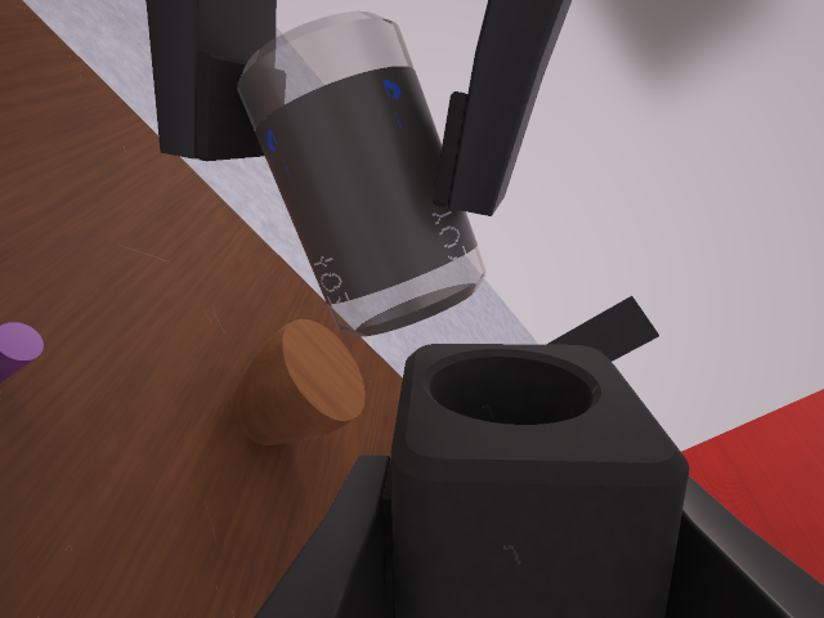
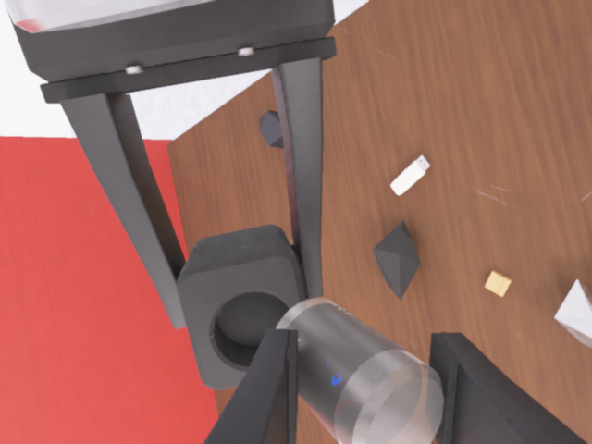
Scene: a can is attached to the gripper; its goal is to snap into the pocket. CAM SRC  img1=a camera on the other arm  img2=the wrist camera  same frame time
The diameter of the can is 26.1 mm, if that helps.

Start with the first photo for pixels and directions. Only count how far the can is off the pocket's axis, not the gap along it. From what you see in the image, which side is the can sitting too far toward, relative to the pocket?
The left
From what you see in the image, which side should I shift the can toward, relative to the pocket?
The right
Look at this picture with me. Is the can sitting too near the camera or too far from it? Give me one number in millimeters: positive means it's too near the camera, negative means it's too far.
+2.3 mm
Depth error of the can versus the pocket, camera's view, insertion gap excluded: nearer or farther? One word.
nearer
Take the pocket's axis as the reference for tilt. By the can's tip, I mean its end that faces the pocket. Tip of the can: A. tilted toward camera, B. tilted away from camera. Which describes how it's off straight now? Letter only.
A
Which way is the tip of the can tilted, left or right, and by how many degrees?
Right, 21 degrees
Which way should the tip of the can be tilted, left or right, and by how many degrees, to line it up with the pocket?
Left, 21 degrees
